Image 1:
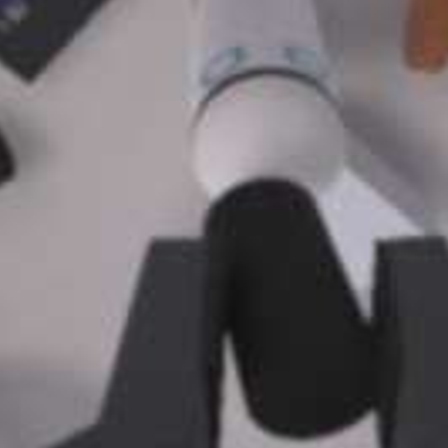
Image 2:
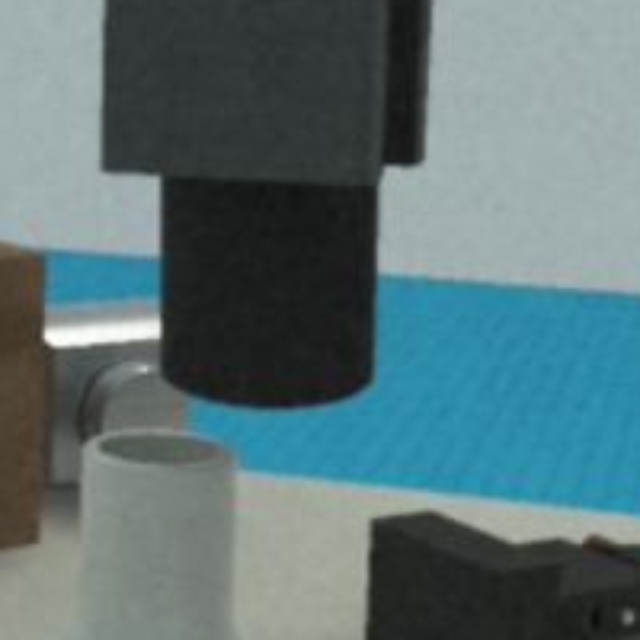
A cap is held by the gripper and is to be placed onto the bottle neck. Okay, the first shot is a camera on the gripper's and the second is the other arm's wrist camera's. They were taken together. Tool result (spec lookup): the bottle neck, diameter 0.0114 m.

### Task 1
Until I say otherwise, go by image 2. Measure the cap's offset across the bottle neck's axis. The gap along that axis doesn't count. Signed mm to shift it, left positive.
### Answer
7.5 mm

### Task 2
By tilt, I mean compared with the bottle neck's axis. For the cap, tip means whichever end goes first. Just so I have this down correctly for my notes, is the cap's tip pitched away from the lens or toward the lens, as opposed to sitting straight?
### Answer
Away

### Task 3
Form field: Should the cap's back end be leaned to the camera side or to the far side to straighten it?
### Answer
The back end should be leaned 7° to the far side.

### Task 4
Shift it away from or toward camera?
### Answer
Toward

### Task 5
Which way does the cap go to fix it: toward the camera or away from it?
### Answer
Toward the camera, 1.5 mm.

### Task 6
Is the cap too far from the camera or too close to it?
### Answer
Too far from the camera, by 1.5 mm.
